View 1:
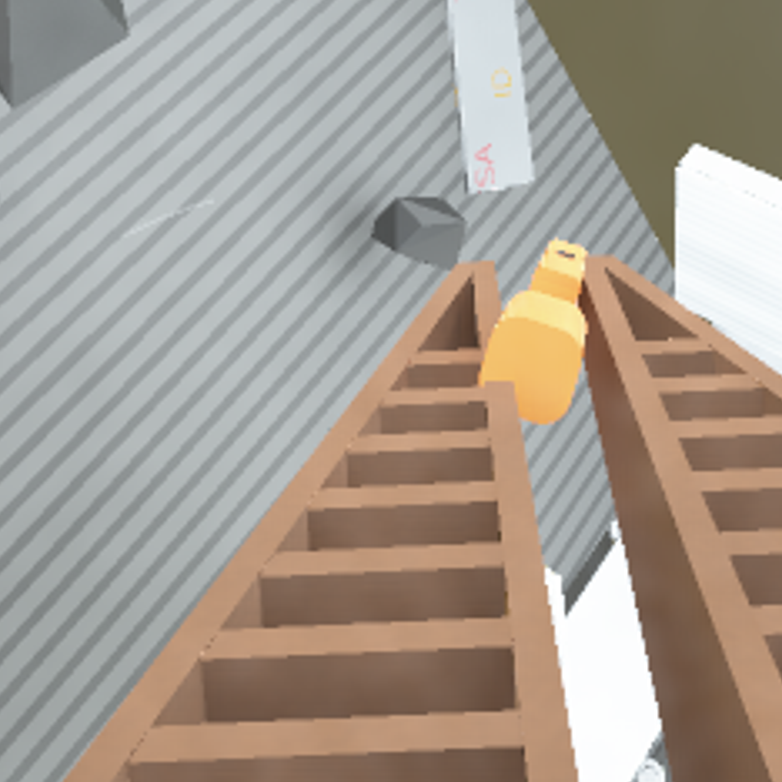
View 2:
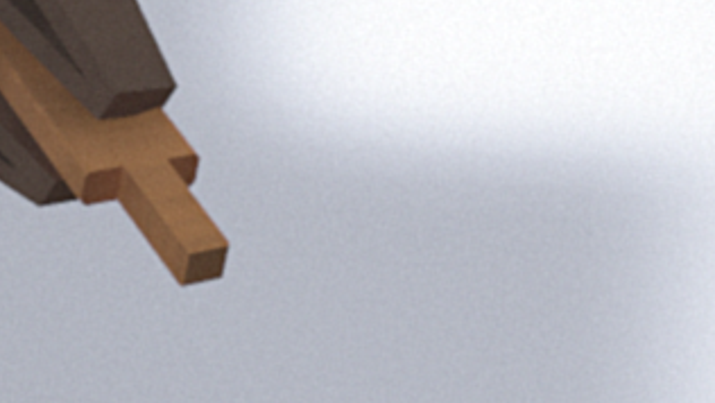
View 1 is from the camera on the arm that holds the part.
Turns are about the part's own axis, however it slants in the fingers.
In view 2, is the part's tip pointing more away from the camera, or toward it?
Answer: Toward
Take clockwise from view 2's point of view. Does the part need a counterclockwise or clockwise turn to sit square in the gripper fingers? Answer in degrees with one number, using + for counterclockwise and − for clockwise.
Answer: -19
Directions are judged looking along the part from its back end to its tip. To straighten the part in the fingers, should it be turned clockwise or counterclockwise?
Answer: Counterclockwise
